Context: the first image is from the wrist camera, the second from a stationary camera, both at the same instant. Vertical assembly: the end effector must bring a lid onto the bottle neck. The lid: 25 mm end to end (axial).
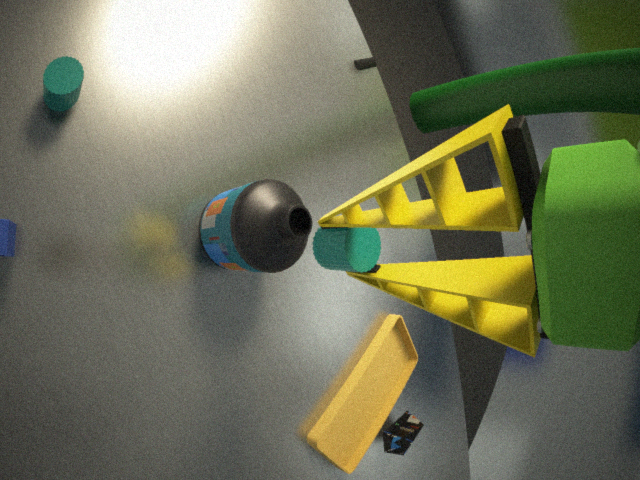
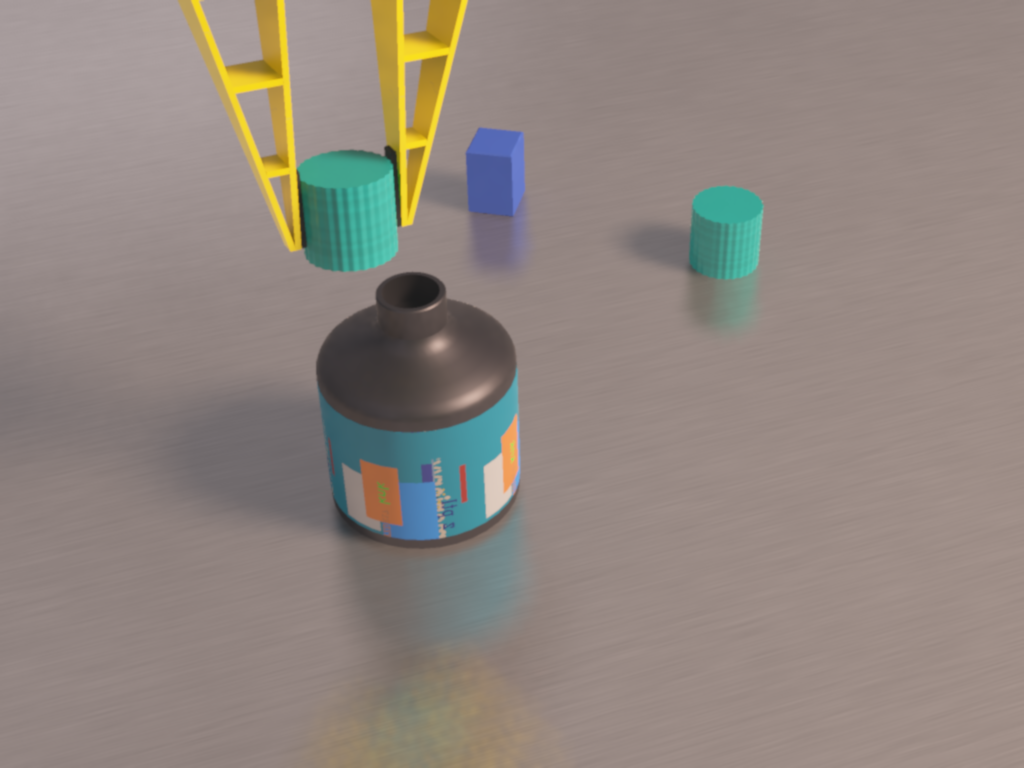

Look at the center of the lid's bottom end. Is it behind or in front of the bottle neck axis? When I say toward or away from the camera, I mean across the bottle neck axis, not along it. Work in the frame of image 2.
In front

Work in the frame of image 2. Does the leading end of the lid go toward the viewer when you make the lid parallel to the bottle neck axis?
No

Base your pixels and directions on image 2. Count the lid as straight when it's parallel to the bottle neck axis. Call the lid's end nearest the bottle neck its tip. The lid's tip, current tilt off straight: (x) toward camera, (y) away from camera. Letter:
x

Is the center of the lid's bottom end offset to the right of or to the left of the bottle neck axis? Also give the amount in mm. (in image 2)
16 mm left

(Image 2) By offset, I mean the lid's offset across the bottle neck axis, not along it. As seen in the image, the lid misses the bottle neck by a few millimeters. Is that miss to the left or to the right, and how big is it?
To the left, 16 mm
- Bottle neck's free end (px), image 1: (300, 222)
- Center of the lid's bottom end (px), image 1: (331, 246)
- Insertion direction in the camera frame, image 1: [-0.71, 0.04, 0.70]
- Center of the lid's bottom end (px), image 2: (351, 250)
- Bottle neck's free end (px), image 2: (410, 291)
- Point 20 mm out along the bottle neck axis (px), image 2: (406, 234)
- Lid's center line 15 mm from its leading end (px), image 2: (347, 202)
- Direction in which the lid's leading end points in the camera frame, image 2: [0.02, 0.85, 0.52]
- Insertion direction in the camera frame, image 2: [0.02, 0.78, 0.63]
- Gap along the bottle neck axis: 18 mm
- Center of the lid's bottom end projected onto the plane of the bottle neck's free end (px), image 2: (356, 301)
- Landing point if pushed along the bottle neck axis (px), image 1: (309, 246)
